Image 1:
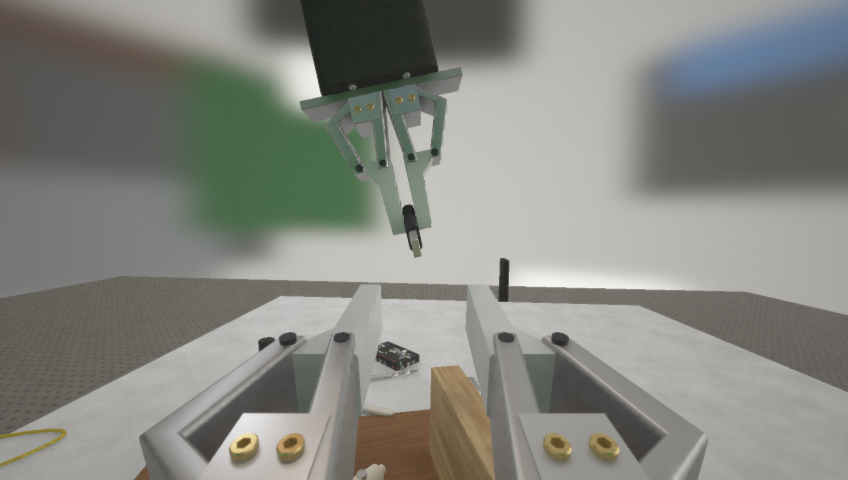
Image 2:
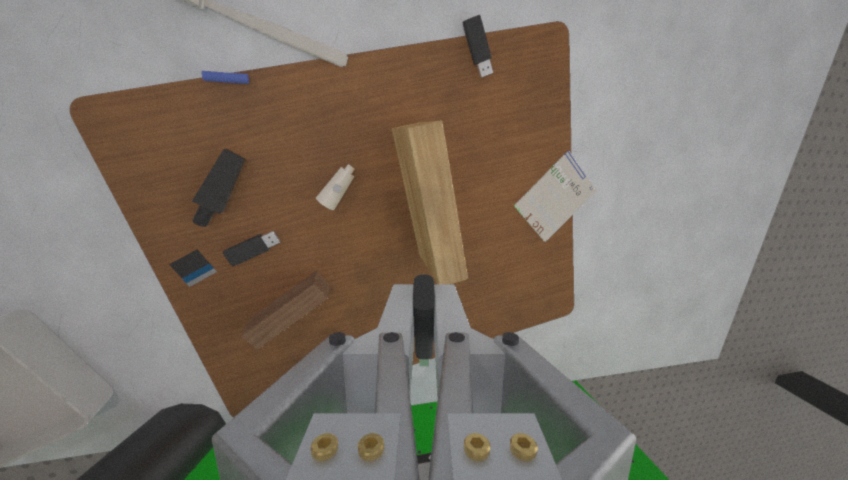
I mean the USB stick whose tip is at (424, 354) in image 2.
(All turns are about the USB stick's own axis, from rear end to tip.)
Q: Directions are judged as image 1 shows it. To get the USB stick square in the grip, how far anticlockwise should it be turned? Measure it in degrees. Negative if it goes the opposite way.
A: 0

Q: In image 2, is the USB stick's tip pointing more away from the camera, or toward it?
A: Away

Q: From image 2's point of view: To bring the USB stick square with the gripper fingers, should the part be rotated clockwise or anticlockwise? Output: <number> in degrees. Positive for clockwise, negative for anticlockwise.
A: 0
